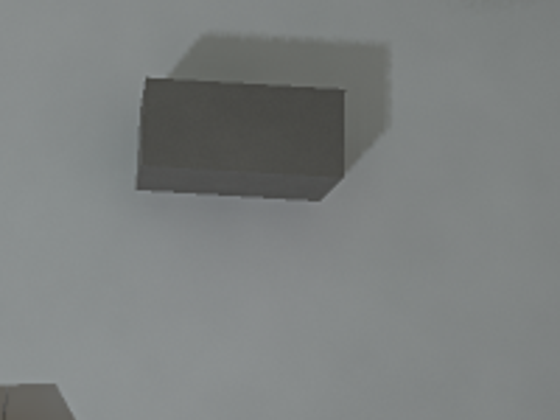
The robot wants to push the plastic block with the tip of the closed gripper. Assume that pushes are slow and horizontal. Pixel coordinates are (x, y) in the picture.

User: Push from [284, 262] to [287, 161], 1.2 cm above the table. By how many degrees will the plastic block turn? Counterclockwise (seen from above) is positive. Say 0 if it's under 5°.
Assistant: 23
